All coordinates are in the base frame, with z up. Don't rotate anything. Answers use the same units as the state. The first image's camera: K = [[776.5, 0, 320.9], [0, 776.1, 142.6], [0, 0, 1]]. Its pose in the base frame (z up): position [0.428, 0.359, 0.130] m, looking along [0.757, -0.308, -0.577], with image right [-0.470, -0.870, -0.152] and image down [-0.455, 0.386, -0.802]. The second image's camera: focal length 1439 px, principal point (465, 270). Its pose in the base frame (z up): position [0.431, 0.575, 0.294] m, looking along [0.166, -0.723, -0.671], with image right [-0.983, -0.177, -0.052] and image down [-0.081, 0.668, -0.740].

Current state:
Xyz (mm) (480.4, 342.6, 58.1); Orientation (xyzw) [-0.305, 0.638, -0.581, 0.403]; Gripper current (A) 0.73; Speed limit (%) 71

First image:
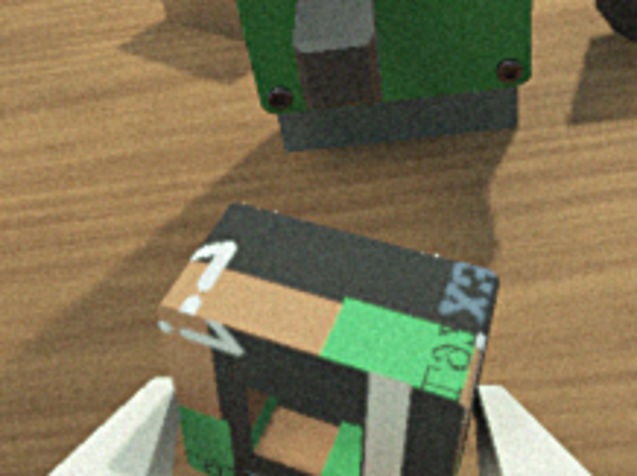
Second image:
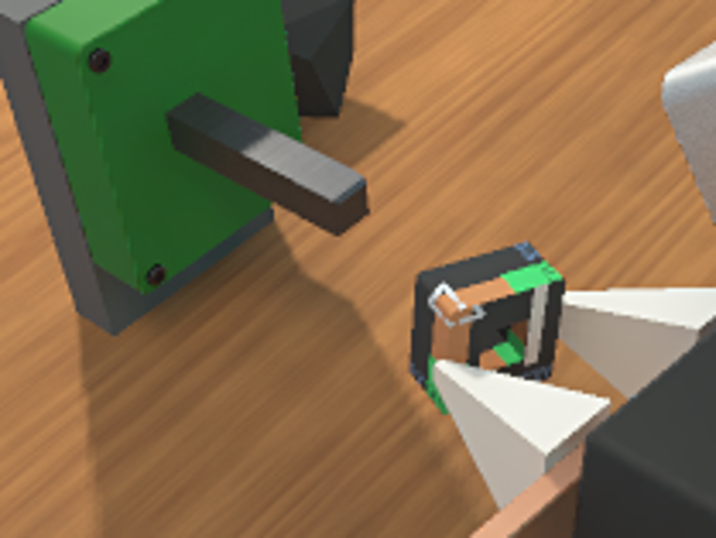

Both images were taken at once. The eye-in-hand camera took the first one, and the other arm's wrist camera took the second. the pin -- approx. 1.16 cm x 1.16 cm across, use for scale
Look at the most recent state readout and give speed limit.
71%
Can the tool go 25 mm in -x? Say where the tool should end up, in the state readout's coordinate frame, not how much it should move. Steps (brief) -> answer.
Now at (480.4, 342.6, 58.1)
Move by (-25.0, 0.0, 0.0)
x: 480.4 - 25.0 = 455.4
y: 342.6 + 0.0 = 342.6
z: 58.1 + 0.0 = 58.1
Answer: (455.4, 342.6, 58.1)
